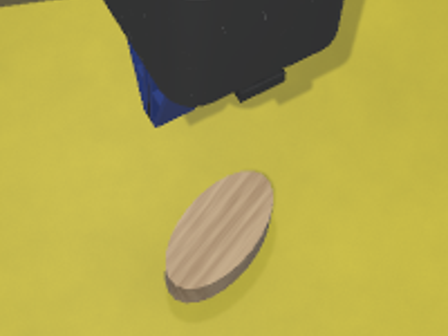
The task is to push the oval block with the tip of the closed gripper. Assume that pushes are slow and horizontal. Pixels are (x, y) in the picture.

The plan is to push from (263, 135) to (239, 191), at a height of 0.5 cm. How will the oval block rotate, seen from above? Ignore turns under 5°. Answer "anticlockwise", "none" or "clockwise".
none
